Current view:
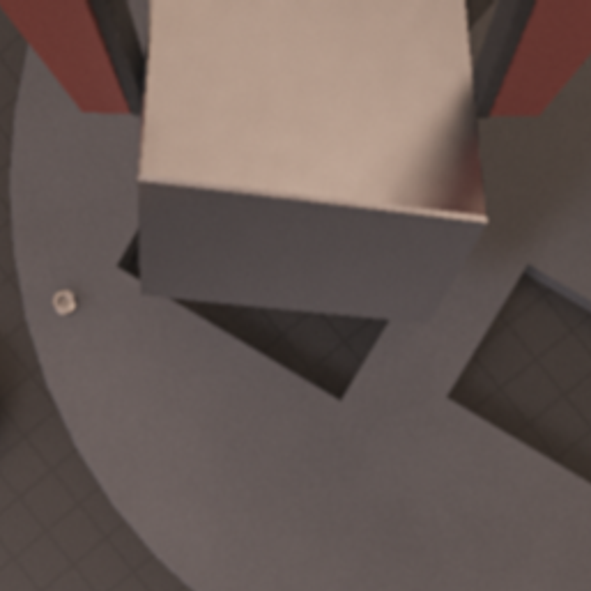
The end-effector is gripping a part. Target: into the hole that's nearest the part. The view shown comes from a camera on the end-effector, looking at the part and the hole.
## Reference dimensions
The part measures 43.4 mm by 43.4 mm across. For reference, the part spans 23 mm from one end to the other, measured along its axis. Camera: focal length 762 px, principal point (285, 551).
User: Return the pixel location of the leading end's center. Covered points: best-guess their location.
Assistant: (288, 193)
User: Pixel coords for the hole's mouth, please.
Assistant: (296, 217)
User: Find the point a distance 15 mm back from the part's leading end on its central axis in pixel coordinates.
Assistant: (305, 113)
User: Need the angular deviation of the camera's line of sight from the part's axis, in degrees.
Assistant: 44
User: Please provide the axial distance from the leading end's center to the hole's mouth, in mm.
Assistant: 13
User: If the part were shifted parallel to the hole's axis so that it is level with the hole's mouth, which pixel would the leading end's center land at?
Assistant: (291, 225)
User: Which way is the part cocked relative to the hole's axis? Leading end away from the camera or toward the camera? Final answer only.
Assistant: toward
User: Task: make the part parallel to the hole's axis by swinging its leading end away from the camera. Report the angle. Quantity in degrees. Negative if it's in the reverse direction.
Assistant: +19
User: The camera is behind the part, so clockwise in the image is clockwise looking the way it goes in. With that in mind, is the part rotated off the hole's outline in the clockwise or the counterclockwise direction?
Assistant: It's rotated off in the counterclockwise direction.
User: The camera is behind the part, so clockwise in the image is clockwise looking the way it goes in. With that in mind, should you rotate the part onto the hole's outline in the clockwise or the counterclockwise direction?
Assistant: Rotate it in the clockwise direction.
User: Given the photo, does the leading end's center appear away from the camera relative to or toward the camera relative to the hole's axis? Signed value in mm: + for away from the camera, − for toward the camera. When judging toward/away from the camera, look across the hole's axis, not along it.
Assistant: -1
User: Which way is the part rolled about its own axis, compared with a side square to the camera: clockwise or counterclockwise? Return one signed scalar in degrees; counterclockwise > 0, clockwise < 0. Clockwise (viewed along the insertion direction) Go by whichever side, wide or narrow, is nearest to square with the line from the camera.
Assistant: +10
